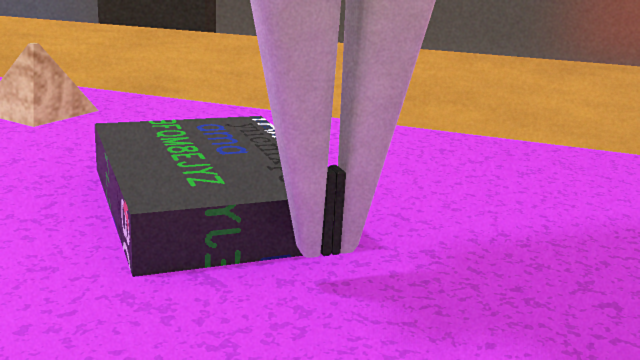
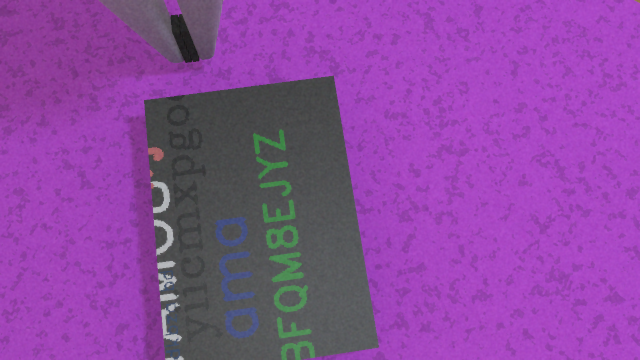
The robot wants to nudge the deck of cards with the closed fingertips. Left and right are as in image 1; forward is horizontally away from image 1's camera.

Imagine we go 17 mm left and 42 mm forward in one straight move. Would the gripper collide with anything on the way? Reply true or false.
true
